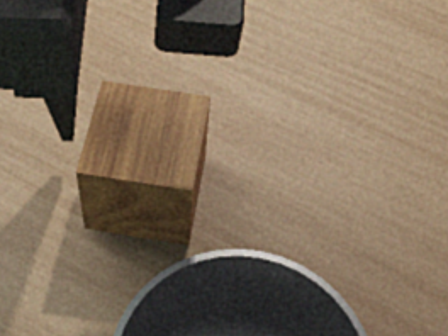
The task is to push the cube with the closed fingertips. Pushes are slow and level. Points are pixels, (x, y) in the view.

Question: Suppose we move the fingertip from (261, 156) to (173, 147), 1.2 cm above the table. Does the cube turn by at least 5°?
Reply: Yes
